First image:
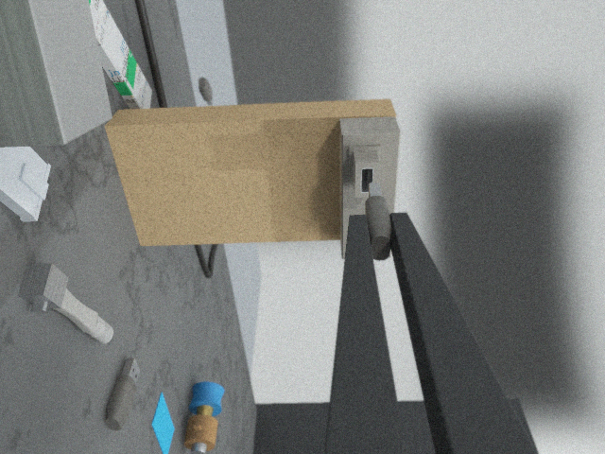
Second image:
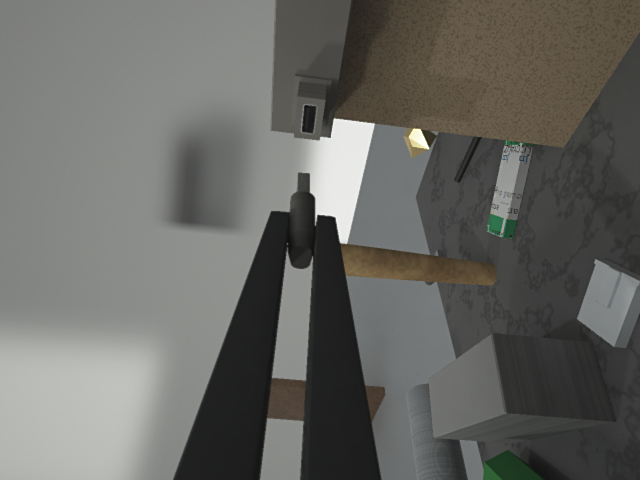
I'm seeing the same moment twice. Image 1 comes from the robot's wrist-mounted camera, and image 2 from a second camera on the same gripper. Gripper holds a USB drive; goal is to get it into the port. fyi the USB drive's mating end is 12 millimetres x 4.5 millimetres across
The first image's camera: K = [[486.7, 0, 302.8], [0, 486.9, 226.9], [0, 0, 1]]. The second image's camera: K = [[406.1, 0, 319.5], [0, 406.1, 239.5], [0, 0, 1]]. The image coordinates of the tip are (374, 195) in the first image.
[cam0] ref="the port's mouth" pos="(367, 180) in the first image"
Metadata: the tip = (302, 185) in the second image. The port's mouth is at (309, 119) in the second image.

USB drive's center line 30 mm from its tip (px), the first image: (379, 238)
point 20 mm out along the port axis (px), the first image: (371, 203)
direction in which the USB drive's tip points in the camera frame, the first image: [0.06, -0.58, 0.82]
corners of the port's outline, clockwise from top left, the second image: (304, 104), (316, 106), (313, 133), (301, 132)
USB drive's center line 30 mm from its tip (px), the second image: (301, 243)
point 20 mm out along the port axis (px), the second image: (306, 147)
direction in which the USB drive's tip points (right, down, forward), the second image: [-0.01, -0.73, 0.68]
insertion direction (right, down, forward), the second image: [0.03, -0.73, 0.69]
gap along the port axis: 30.1 mm
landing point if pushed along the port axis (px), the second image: (307, 140)
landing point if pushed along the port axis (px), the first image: (367, 161)

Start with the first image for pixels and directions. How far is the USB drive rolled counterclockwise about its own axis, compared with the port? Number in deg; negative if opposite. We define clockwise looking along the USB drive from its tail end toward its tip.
2

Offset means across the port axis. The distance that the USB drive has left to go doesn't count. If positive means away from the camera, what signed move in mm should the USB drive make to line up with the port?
+10.0 mm

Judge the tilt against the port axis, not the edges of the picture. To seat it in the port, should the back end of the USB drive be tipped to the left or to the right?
right

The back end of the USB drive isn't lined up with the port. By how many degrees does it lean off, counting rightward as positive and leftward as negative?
-2°

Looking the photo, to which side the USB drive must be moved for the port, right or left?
Left
